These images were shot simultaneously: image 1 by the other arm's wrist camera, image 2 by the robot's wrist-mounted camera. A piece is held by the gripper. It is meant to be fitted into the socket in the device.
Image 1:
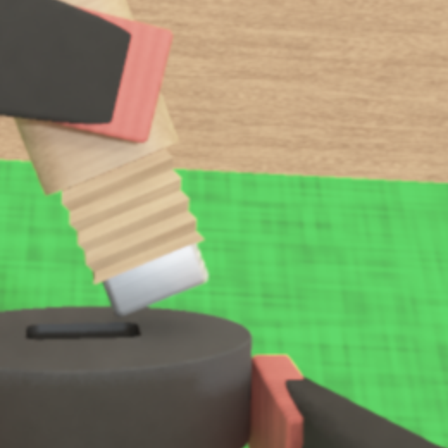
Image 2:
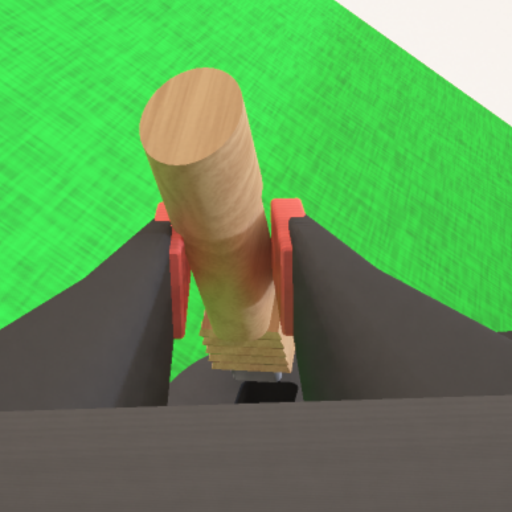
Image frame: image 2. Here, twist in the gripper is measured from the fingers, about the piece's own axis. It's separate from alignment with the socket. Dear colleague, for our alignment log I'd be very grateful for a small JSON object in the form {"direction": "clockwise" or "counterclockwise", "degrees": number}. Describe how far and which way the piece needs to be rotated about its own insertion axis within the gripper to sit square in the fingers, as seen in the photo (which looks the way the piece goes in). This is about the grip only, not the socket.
{"direction": "counterclockwise", "degrees": 11.6}

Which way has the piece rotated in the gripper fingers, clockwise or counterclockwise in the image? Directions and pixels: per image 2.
Clockwise

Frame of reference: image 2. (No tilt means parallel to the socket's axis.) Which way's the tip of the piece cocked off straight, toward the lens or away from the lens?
Away

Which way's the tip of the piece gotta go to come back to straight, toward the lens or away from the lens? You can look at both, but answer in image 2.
Toward

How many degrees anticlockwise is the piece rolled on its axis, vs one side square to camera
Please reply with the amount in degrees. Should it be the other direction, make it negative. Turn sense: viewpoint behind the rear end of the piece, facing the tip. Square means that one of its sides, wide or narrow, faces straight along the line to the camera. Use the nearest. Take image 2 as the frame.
-22.9

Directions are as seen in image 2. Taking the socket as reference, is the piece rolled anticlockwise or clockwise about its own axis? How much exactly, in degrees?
clockwise, 0.4 degrees

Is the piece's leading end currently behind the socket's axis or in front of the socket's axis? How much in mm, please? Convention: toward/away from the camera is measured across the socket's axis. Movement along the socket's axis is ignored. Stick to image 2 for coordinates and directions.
behind, 12.6 mm

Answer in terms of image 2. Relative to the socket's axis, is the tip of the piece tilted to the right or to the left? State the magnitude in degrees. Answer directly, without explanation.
right, 6.2 degrees

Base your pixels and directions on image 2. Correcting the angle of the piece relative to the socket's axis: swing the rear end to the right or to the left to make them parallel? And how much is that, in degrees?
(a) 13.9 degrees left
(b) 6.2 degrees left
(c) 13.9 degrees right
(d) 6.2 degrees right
d

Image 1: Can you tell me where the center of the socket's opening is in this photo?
(82, 330)

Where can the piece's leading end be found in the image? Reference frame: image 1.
(160, 294)

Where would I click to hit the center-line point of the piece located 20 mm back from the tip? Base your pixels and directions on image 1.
(113, 174)

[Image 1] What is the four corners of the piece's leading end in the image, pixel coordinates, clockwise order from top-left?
(115, 307), (201, 272), (208, 281), (118, 317)

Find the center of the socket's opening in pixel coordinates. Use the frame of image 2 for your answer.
(263, 406)

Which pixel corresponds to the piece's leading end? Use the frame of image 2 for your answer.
(262, 353)

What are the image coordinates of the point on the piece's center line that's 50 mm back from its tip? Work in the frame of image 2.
(218, 206)

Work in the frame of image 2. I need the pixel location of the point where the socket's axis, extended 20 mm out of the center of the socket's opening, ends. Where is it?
(255, 330)

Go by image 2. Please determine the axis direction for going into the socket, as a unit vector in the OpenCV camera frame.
[0.09, 0.85, 0.52]

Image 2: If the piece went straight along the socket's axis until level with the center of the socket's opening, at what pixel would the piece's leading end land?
(263, 370)

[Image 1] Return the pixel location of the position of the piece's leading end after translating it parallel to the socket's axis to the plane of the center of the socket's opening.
(160, 326)

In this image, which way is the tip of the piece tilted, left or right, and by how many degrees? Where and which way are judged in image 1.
Right, 20.9 degrees

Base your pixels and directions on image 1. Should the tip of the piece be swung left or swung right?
It should be swung left.
